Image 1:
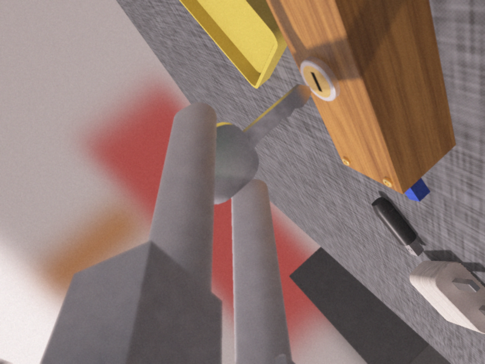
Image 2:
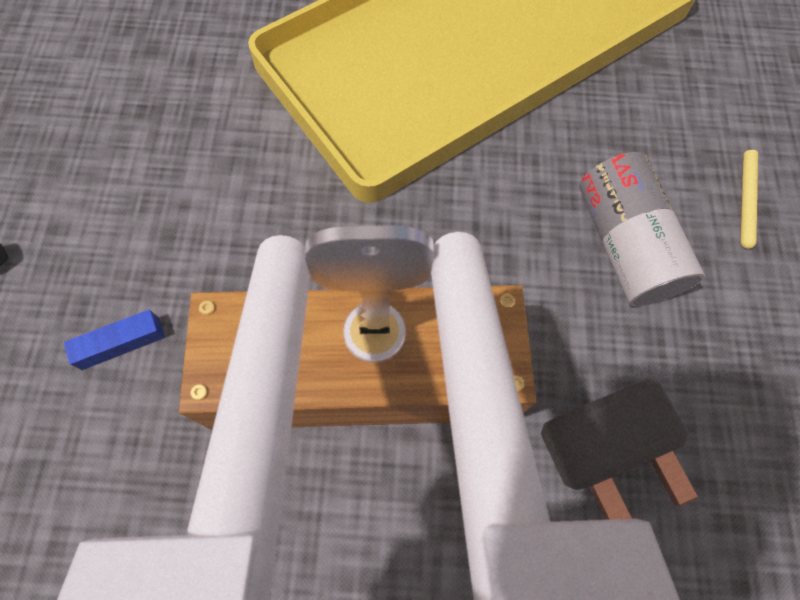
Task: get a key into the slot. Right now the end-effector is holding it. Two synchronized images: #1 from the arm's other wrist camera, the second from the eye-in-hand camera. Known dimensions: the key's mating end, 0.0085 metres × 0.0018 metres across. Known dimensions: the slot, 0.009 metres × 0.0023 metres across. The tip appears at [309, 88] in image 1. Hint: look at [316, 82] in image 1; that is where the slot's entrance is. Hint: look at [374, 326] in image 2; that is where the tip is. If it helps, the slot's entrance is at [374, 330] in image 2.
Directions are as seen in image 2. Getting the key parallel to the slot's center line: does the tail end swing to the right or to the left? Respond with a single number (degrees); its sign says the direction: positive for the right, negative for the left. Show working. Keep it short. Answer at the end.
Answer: Tip at [374, 326]
50 mm back along its center line: [369, 249]
If it were straight, that would be at [369, 249]
The difference has a component of 0.1 px to the right
At about 4.82 px/mm, that's 0.1 / 4.82 = 0.0 mm
Its tail end leans asin(0.0 / 50) = 0° that way
=> 0
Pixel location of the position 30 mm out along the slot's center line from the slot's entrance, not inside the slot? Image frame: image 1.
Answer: [257, 133]
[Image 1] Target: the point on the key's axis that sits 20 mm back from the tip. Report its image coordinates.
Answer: [269, 122]
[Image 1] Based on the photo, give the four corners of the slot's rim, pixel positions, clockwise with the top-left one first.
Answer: [310, 71], [314, 72], [322, 92], [319, 91]
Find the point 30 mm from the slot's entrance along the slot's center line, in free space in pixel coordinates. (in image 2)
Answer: [372, 292]
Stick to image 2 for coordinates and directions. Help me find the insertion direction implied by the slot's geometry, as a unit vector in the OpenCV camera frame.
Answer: [-0.02, 0.36, 0.93]
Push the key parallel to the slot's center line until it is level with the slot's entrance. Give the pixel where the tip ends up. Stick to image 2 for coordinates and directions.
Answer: [374, 330]
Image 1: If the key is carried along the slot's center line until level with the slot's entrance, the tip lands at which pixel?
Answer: [316, 81]
